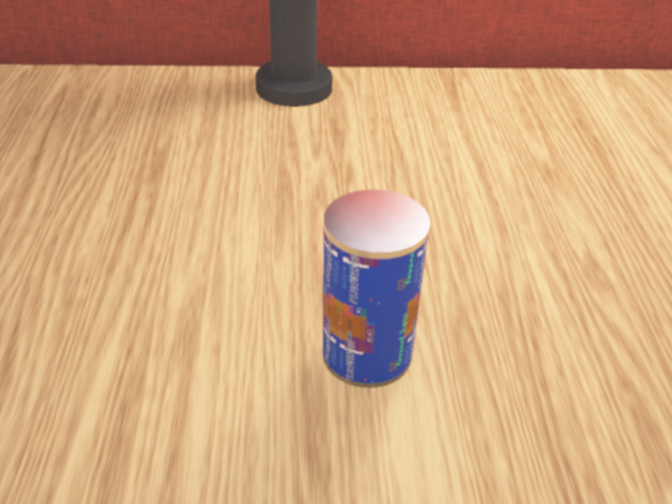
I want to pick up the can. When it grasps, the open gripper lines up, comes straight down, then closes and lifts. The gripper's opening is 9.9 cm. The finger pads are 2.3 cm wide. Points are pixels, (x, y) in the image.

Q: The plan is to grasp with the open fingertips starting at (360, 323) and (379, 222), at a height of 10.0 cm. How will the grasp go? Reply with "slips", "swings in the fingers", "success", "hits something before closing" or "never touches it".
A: hits something before closing
